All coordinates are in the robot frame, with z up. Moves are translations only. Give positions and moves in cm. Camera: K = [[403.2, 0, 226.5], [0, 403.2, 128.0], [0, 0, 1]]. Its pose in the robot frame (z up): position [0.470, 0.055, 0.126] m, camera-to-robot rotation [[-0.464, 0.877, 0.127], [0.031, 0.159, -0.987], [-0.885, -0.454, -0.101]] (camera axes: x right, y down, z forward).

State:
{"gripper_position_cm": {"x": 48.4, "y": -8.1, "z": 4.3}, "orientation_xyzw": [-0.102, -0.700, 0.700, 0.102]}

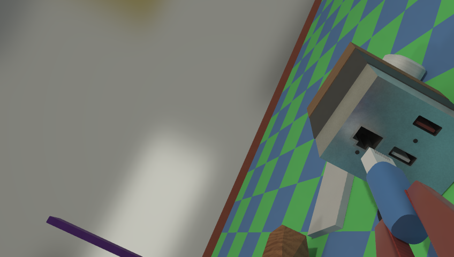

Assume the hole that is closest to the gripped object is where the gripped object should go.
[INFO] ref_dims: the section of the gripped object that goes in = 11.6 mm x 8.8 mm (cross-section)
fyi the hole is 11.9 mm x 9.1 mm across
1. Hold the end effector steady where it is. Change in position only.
{"x": 0.0, "y": 0.0, "z": 0.0}
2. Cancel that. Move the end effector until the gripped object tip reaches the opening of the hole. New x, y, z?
{"x": 47.8, "y": -9.1, "z": 4.7}
